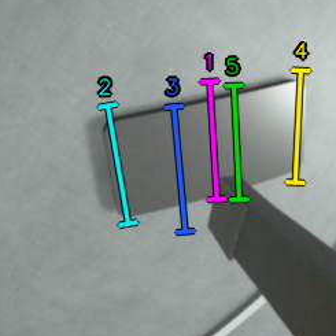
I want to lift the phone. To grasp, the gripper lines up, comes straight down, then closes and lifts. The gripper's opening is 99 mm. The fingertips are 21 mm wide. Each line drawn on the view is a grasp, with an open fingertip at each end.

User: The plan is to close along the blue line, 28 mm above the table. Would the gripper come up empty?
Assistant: Yes
